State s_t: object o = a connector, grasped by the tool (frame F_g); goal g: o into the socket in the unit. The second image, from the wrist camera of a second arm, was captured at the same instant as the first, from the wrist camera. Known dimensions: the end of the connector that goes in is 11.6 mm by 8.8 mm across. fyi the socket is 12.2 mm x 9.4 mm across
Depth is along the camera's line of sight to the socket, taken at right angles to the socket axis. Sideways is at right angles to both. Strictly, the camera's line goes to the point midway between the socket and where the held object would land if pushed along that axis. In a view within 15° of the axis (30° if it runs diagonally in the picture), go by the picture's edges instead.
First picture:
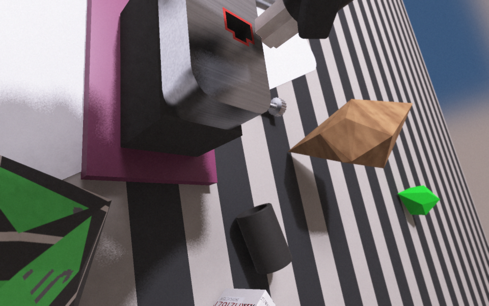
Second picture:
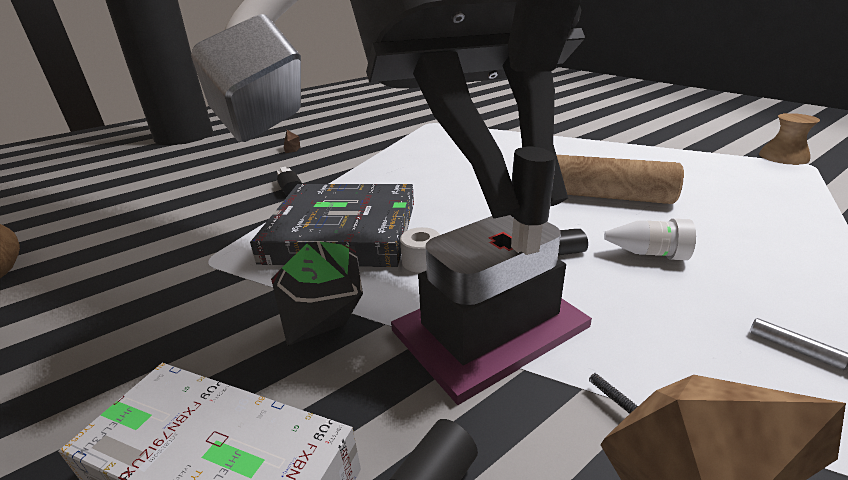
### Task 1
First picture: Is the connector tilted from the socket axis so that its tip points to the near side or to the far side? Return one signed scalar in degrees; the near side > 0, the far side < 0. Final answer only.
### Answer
1.0
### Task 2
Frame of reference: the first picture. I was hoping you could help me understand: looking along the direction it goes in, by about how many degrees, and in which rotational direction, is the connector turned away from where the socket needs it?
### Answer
10.9° clockwise
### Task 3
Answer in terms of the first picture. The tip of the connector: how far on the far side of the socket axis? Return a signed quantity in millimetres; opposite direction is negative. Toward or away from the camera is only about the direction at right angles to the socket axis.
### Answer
8
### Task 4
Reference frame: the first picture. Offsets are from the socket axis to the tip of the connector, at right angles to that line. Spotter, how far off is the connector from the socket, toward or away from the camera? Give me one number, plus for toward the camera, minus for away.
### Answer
-8 mm
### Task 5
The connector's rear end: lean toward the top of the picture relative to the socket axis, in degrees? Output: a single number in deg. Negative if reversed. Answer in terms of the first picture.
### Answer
1.1
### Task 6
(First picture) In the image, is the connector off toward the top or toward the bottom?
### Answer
Bottom
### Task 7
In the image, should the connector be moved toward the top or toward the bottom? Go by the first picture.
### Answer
Top
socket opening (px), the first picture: (239, 26)
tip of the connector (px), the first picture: (265, 34)
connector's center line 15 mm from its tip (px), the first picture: (296, 9)
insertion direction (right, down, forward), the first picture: [-0.69, 0.28, 0.67]
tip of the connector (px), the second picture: (525, 247)
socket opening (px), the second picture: (506, 241)
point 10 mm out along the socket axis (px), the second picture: (507, 221)
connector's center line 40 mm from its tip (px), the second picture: (534, 158)
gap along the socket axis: 2 mm
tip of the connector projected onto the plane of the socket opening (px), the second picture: (524, 251)
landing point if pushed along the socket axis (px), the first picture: (261, 37)
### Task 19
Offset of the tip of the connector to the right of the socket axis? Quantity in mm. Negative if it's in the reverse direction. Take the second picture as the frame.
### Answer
8
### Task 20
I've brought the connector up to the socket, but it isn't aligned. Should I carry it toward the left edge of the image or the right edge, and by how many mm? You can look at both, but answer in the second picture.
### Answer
The left edge, 8 mm
